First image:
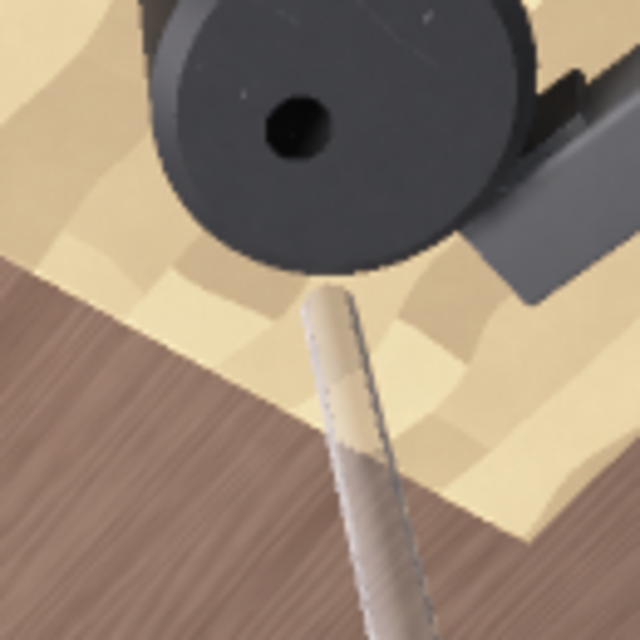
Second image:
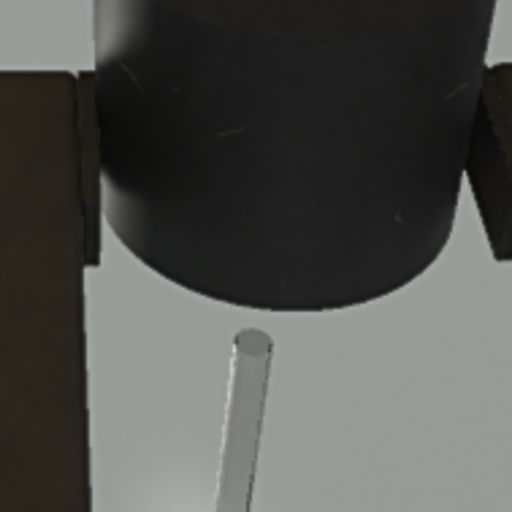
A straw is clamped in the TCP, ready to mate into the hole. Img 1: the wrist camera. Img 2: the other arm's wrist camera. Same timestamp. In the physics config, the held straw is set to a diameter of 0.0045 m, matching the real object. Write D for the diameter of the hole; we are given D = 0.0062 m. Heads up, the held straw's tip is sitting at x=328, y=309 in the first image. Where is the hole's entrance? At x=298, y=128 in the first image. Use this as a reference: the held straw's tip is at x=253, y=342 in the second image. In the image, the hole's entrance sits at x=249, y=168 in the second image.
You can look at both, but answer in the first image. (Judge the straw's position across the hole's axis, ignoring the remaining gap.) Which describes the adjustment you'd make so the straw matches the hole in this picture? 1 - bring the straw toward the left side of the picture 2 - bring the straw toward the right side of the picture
2
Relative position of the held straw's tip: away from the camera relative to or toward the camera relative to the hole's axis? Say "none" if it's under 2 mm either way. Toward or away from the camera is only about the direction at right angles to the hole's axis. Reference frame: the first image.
Away
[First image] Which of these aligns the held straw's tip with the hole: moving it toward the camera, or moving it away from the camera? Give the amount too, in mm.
Toward, 3.2 mm
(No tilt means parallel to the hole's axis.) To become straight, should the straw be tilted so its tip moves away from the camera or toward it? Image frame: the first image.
It should be tilted so its tip moves toward the camera.
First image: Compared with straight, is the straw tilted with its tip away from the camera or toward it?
It's tilted with its tip away from the camera.
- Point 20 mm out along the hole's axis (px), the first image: x=320, y=225
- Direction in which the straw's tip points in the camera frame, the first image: [-0.01, -0.60, 0.80]
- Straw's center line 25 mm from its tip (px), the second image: x=235, y=482
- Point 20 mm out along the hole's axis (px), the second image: x=239, y=304
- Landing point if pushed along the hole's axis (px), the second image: x=270, y=153
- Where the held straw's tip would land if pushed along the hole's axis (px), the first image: x=297, y=163
